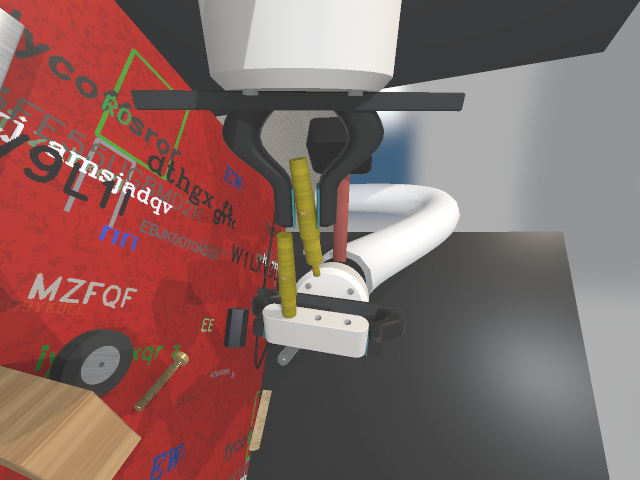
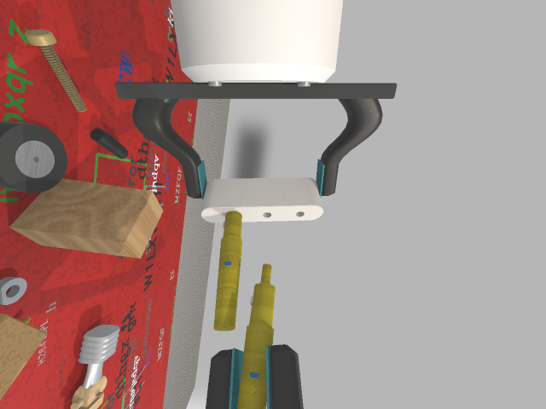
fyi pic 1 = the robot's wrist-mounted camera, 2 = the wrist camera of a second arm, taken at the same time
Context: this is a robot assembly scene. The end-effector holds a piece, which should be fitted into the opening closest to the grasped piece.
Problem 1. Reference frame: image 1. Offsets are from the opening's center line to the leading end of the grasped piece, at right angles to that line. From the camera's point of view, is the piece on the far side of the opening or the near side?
The far side
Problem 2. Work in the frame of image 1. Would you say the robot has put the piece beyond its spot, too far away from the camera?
Yes
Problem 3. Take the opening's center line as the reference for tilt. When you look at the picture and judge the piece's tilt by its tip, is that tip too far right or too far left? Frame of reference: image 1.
The tip is too far right.
